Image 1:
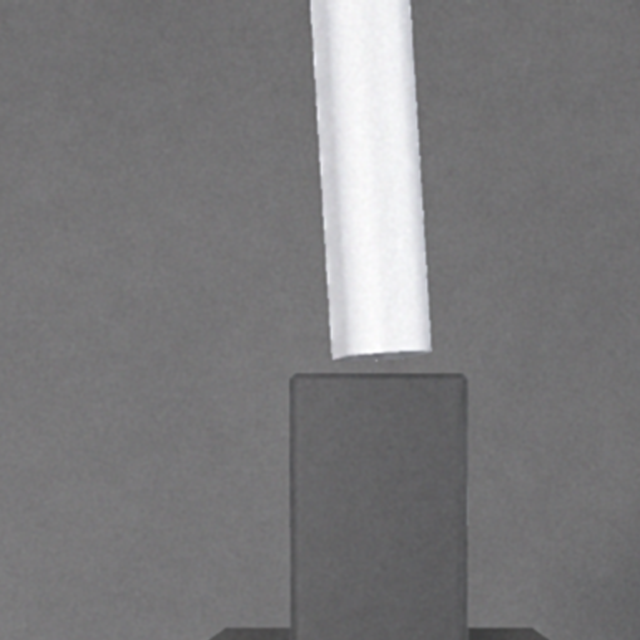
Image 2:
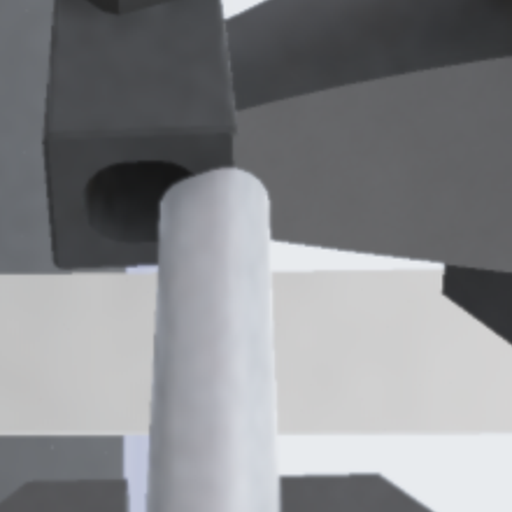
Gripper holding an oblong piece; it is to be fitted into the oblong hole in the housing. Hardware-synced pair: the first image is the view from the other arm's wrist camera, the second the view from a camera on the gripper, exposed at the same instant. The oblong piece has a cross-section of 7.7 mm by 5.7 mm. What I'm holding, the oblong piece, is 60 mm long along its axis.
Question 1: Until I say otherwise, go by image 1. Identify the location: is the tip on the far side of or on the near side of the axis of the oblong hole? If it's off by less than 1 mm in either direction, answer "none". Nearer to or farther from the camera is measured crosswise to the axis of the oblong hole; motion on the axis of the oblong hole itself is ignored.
Near side
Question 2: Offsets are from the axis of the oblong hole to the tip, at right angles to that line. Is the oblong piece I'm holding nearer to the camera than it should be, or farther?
It's nearer than it should be.
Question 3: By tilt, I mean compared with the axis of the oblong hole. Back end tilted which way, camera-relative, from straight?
Away from the camera.
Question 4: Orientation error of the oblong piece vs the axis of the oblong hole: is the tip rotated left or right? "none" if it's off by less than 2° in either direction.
Right
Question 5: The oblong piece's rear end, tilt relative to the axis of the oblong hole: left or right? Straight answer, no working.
Left
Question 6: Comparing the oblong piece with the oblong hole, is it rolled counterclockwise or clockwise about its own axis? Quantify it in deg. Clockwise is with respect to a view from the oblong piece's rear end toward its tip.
Counterclockwise, 21°
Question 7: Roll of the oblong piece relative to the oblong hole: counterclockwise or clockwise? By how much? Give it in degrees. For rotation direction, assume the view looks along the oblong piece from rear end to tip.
Counterclockwise, 21°
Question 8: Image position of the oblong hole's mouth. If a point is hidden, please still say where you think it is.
(379, 374)
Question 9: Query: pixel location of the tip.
(381, 356)
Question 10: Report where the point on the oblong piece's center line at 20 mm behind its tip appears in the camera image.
(362, 51)
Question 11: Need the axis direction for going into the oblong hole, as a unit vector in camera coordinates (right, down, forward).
[0.00, 1.00, 0.05]
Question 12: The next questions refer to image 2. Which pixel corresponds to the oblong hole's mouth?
(143, 202)
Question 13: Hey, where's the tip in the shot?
(214, 206)
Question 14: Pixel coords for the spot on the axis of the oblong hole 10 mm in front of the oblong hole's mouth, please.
(145, 284)
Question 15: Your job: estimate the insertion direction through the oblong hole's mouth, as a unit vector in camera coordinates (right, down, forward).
[-0.04, -0.56, 0.82]
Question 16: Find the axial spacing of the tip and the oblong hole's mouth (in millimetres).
1 mm
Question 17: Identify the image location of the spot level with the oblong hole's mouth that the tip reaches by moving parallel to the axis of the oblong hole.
(213, 197)
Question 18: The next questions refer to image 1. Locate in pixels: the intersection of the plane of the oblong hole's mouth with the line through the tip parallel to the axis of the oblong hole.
(381, 373)
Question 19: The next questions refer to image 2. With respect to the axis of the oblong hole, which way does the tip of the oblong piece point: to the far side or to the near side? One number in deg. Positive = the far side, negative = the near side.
-3
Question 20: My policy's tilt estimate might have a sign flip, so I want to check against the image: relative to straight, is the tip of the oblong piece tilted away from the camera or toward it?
The tip is tilted toward the camera.
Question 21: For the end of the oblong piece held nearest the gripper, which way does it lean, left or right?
left
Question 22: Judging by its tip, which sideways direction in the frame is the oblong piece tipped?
Right
